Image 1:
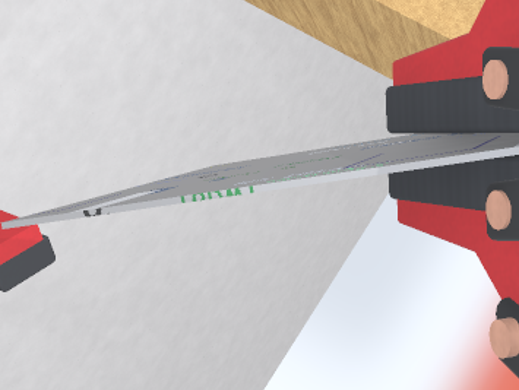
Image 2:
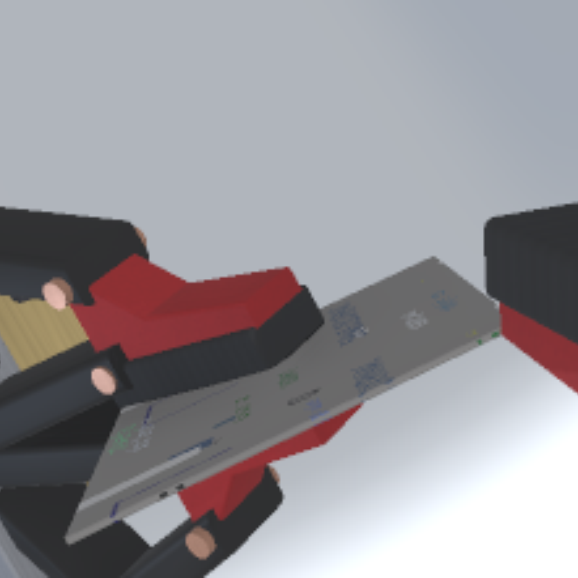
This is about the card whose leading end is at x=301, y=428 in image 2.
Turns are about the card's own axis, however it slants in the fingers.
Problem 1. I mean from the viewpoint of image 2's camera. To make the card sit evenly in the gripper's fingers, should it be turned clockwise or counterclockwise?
counterclockwise
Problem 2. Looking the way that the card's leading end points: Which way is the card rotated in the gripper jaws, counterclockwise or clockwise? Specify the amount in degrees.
5.2° counterclockwise
